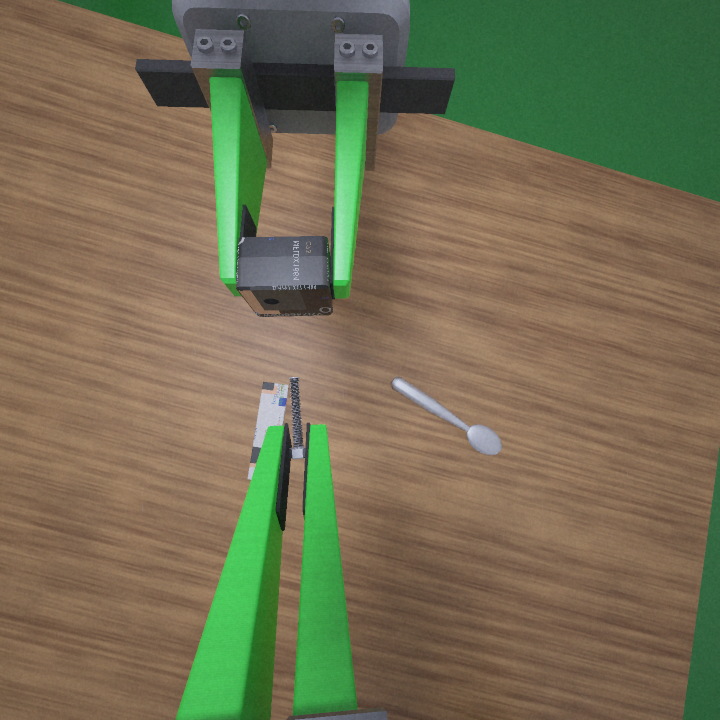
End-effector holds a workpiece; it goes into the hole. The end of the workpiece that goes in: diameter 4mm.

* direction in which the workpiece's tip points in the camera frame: [-0.08, -0.99, 0.09]
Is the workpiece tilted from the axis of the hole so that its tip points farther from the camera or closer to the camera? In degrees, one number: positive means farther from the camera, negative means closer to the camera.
-7
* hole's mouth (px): [271, 301]
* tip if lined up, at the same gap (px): [269, 374]
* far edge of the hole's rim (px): [271, 304]
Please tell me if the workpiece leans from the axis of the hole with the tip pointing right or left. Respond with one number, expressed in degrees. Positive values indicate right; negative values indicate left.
-4
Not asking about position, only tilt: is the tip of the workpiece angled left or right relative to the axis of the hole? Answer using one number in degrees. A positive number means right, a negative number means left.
-4
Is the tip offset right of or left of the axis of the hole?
right
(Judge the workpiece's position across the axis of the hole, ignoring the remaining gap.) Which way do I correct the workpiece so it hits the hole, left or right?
left
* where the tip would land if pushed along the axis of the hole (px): [294, 308]
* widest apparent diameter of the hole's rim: 16 px
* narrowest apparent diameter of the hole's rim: 6 px
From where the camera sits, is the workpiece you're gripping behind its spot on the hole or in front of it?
Behind
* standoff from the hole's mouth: 26.4 mm
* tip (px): [294, 377]
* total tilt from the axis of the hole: 8°
